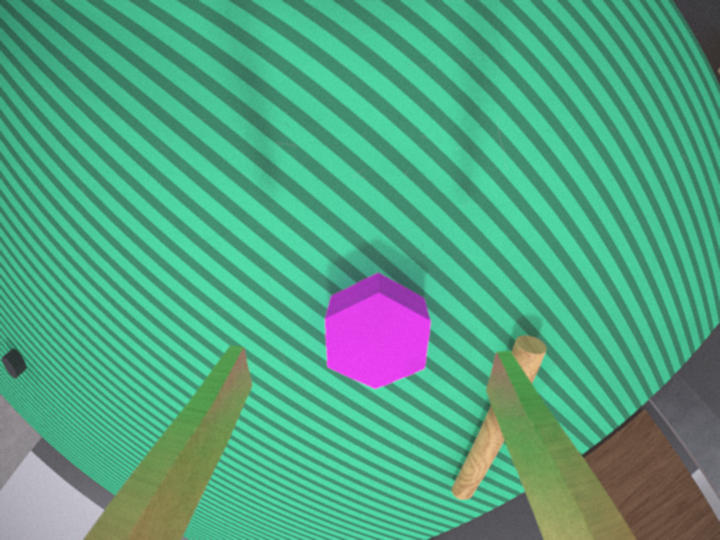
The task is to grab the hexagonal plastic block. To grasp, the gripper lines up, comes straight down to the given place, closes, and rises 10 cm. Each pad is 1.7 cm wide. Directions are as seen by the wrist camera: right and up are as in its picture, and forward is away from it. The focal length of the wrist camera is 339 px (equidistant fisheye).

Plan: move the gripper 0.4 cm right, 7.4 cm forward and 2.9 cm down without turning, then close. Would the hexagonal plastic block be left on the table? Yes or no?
Yes
